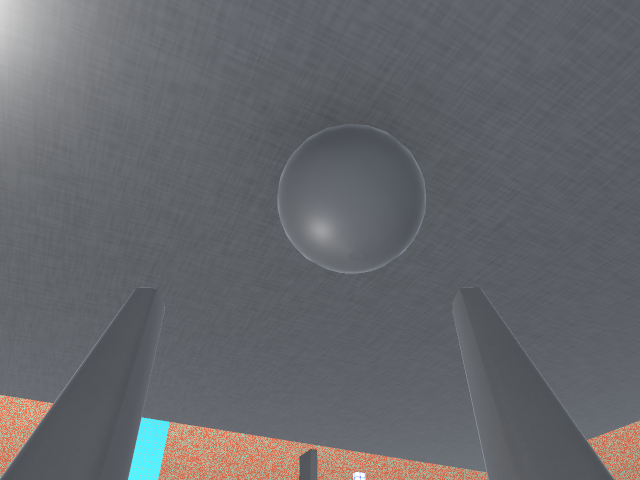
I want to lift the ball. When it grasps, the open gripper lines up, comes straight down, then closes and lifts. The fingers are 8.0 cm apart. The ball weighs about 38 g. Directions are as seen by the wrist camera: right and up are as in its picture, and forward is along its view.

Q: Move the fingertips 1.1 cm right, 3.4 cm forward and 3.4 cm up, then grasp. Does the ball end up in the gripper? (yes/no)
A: yes

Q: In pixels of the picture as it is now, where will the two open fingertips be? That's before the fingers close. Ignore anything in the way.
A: (227, 186) and (458, 187)

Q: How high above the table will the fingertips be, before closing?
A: 1.8 cm
